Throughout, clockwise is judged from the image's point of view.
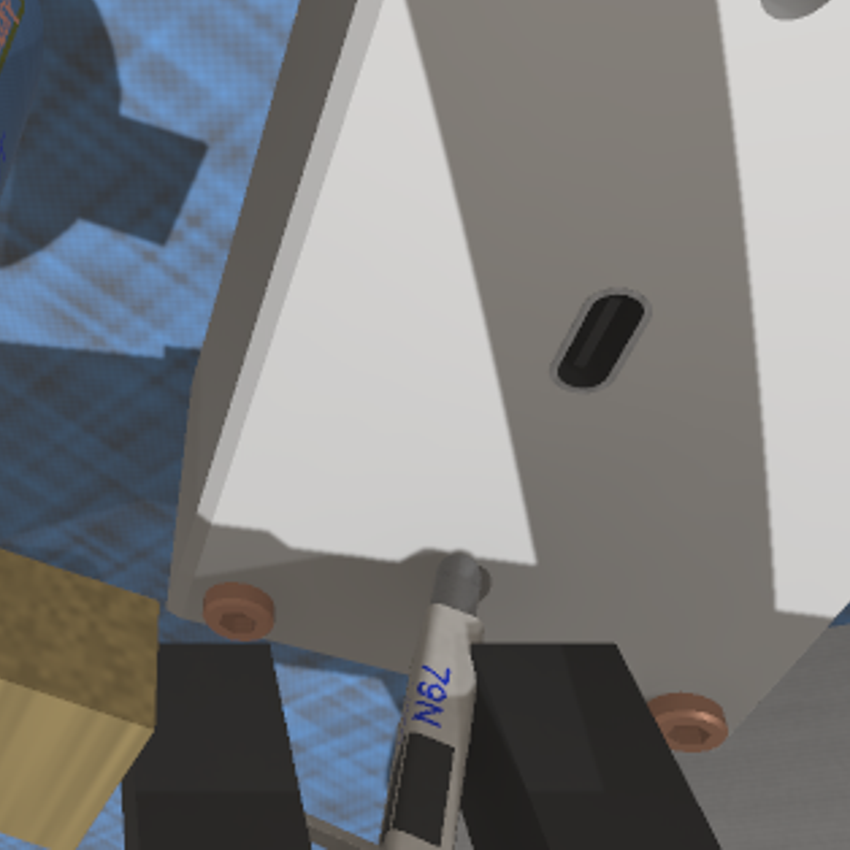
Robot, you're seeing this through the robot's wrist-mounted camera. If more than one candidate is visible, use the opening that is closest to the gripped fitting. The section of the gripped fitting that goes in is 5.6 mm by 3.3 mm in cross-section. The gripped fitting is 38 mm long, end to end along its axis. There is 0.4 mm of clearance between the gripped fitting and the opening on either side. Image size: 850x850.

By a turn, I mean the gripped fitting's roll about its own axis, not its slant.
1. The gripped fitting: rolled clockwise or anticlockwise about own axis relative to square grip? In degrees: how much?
0°

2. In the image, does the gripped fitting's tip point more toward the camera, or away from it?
Away
